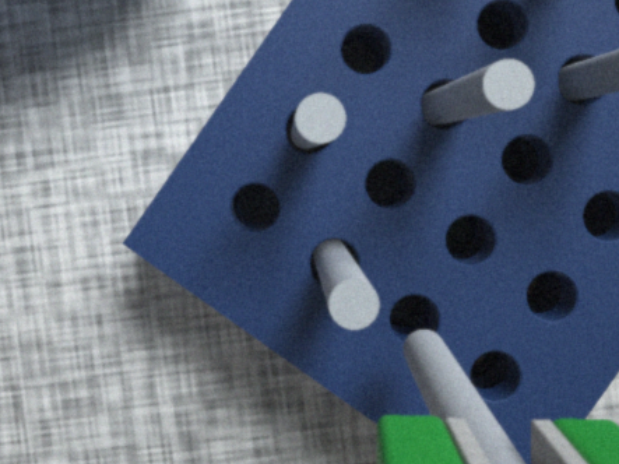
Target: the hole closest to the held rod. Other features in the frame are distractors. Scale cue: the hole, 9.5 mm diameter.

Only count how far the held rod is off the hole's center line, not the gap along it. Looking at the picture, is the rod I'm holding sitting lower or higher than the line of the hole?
lower
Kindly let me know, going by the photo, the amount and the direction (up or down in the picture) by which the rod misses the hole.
Down, 1.3 mm
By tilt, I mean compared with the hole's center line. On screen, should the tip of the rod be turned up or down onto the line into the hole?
down
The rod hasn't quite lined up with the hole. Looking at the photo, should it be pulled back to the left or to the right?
It should be pulled back to the right.
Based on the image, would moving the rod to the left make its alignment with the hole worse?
Yes
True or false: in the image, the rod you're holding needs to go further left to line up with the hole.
False
